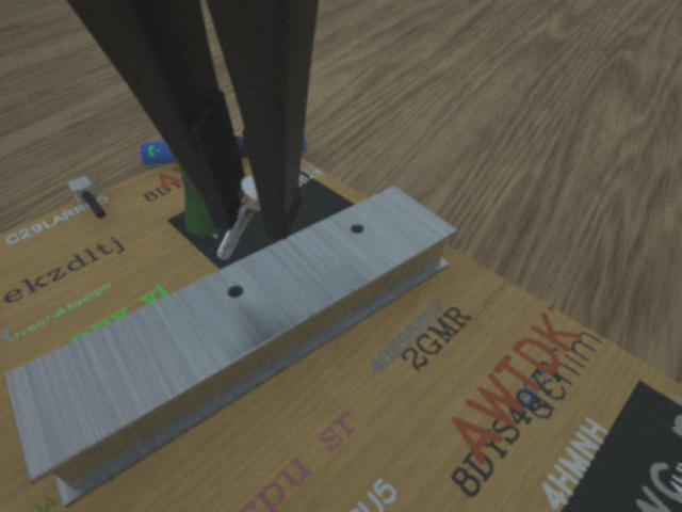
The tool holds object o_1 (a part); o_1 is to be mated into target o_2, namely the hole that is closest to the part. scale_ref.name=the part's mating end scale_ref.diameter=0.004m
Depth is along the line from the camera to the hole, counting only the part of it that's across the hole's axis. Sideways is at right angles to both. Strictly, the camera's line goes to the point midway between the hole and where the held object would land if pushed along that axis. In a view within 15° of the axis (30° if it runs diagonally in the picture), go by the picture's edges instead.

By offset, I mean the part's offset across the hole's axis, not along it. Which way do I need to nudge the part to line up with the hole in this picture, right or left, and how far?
Right, 0.8 mm
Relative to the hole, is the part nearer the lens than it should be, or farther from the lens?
Farther
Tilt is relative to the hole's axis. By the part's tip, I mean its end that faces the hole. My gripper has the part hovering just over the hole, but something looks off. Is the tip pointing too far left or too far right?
Too far left.
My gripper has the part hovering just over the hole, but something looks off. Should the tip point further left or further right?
Further right.
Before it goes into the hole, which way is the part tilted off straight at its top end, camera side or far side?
Camera side
